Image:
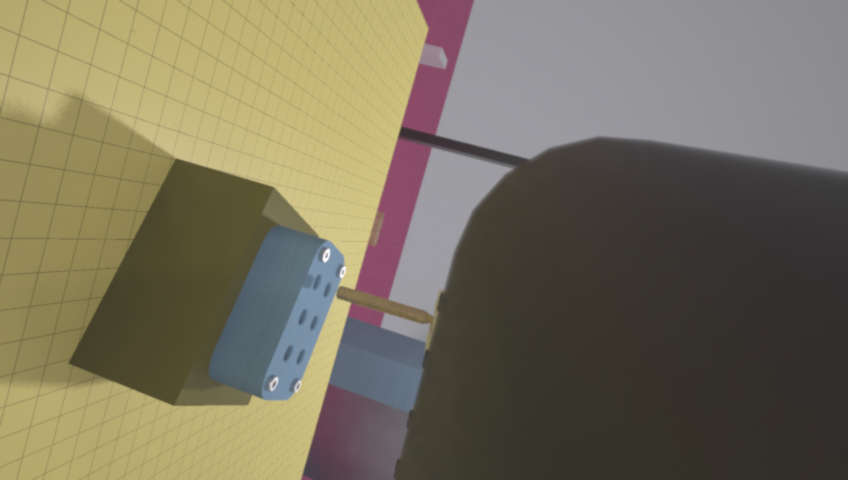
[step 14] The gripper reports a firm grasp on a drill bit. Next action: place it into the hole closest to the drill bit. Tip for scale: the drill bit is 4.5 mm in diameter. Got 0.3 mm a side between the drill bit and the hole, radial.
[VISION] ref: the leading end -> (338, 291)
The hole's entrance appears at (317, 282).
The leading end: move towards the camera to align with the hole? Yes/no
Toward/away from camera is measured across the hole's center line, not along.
Yes

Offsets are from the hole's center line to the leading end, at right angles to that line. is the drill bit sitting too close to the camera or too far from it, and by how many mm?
too far from the camera, 2.6 mm

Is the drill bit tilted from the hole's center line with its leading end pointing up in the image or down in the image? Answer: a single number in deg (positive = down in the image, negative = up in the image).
2
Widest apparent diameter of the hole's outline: 15 px
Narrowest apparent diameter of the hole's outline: 5 px
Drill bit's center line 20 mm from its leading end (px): (394, 308)
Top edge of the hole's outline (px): (320, 275)
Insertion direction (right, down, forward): [-0.94, -0.28, 0.18]
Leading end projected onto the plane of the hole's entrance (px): (319, 285)
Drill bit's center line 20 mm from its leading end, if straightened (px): (393, 310)
